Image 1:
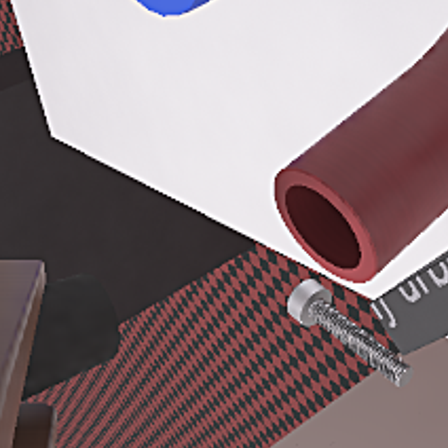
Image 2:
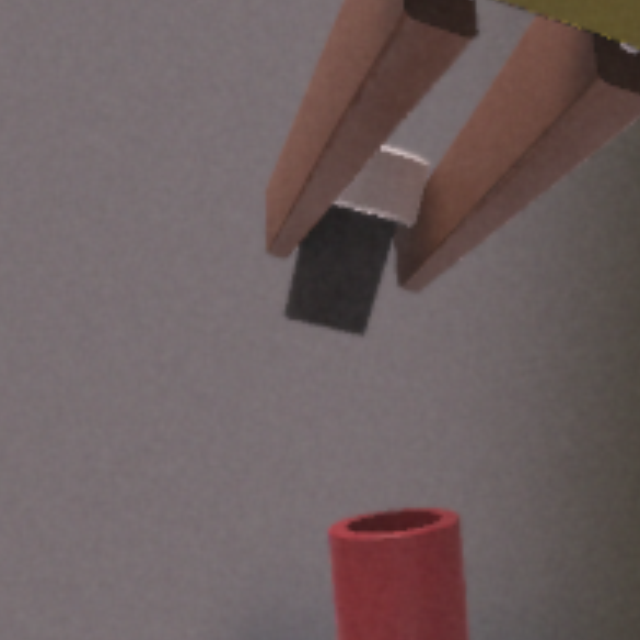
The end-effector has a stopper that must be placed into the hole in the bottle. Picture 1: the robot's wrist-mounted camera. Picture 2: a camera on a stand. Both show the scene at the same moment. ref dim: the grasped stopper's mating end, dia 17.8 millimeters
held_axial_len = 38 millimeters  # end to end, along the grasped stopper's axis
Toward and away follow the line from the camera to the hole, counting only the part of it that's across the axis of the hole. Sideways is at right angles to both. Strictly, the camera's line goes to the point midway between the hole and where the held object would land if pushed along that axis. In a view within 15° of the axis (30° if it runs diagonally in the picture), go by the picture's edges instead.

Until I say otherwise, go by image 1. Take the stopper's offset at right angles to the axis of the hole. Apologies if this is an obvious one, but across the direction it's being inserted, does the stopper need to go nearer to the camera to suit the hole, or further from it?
nearer
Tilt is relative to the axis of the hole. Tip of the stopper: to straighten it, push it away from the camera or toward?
Toward
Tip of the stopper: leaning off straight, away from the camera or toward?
Away
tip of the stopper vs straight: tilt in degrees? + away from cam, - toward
+13.1°
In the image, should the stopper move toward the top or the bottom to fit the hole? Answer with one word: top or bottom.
bottom
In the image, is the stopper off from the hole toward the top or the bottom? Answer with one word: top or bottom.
top
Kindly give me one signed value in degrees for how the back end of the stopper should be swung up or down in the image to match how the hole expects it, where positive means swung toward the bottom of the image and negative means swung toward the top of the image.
+15.9°
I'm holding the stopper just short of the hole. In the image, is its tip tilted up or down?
Down
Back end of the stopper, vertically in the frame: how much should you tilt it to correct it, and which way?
15.9°, down
